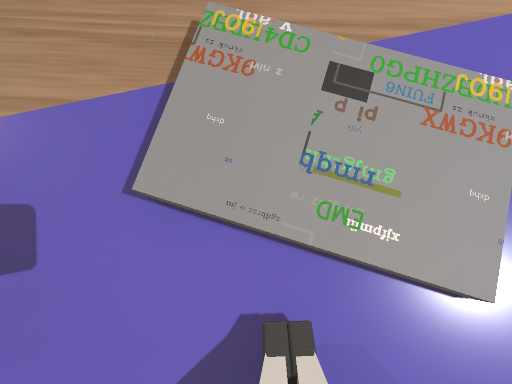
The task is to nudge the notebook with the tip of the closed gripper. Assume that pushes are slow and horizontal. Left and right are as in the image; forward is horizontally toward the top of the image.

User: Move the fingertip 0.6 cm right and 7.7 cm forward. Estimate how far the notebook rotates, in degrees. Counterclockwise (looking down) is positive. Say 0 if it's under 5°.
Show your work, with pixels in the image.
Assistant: The push goes from (286, 332) to (296, 147).
In the image, it goes mostly up.
The center of mass is at (331, 141).
The push's line passes left of the center of mass.
Pushing up, left of the center of mass, turns it clockwise.
Answer: -11
